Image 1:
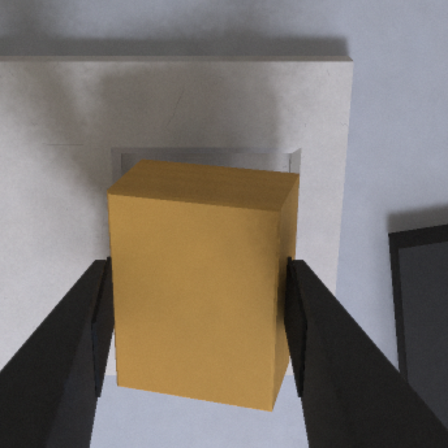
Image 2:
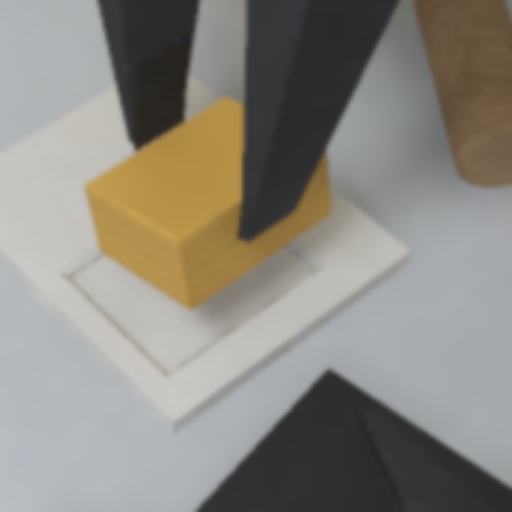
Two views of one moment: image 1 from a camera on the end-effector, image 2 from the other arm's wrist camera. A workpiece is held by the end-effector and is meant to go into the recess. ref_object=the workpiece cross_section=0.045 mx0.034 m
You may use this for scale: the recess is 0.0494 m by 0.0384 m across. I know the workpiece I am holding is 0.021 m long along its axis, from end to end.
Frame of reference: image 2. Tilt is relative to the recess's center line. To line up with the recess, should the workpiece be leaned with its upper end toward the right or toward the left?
Its upper end should be leaned toward the right.

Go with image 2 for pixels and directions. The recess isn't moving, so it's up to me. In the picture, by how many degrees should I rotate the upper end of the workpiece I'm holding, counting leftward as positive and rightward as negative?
-12°

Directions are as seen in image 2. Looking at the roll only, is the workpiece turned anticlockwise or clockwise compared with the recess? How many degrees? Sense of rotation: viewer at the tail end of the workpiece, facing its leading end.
0 degrees

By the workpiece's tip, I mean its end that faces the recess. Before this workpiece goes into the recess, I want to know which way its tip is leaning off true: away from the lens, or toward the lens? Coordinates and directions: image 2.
Toward the lens

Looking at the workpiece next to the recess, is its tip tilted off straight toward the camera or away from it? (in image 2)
Its tip is tilted off toward the camera.

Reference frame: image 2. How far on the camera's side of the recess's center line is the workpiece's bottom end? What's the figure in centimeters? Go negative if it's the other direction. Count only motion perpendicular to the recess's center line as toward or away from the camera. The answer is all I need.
-0.1

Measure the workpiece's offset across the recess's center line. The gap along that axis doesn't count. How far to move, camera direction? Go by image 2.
1 mm toward the camera.

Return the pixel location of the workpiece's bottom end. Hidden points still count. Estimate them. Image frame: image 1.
[218, 262]

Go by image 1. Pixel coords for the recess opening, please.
[205, 256]

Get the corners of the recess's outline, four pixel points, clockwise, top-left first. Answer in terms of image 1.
[120, 155], [292, 155], [282, 345], [128, 345]

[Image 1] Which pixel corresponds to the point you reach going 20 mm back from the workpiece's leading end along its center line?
[192, 303]

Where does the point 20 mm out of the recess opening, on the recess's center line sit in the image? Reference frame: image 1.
[206, 295]

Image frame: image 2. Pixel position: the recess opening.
[192, 267]

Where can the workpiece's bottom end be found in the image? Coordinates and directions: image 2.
[214, 234]

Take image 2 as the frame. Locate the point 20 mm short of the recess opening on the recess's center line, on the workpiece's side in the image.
[196, 214]

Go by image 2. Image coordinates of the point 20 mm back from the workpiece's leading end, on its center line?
[203, 166]

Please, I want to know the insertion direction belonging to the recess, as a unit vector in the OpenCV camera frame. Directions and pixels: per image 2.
[0.02, 0.54, 0.84]

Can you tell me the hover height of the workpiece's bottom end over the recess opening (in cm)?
1.2 cm

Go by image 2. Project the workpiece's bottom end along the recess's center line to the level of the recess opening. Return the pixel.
[211, 265]

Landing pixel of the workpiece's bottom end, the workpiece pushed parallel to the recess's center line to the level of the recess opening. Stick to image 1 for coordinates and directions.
[217, 240]
